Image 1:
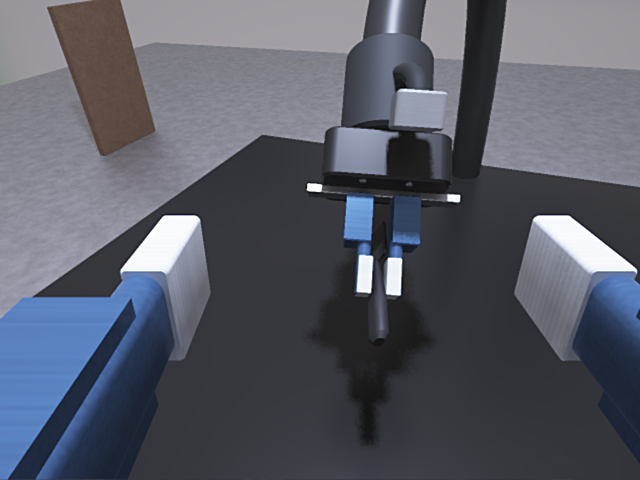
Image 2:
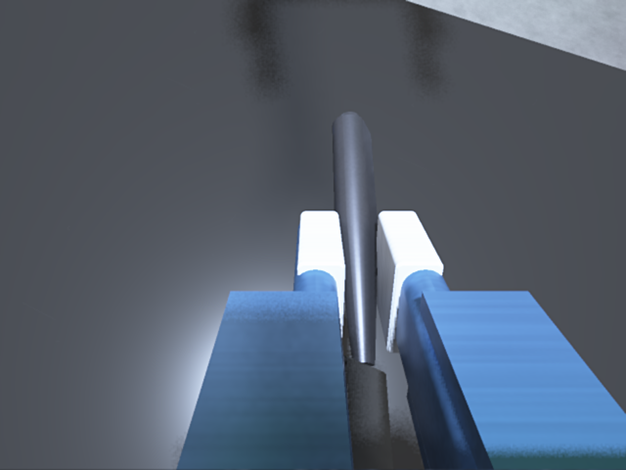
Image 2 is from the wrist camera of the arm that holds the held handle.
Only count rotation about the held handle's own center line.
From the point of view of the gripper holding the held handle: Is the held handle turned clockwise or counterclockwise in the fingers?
counterclockwise
